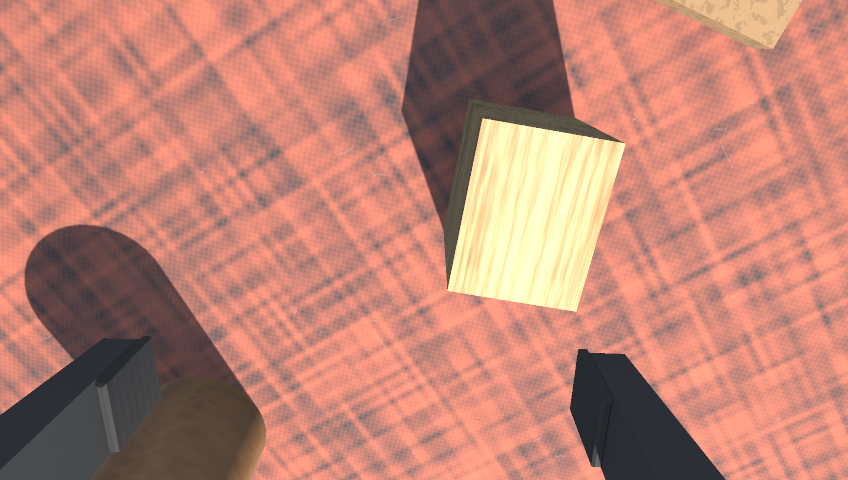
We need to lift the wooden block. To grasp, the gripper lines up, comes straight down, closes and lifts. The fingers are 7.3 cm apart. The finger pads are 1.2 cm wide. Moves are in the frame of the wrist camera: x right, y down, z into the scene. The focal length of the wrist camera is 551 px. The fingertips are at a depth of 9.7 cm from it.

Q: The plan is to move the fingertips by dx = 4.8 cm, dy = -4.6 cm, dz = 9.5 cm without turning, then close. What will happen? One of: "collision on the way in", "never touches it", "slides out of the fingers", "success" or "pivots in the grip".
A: success

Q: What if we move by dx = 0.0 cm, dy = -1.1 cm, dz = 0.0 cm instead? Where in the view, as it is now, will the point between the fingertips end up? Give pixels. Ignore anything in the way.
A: [367, 309]
